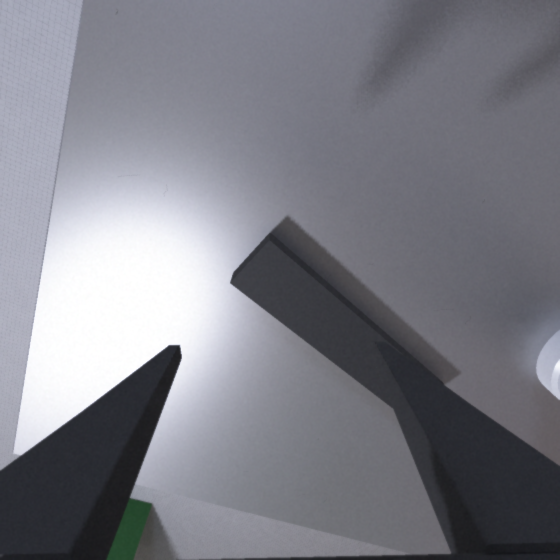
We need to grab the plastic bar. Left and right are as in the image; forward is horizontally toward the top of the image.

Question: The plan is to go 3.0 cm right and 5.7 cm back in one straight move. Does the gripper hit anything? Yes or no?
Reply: No
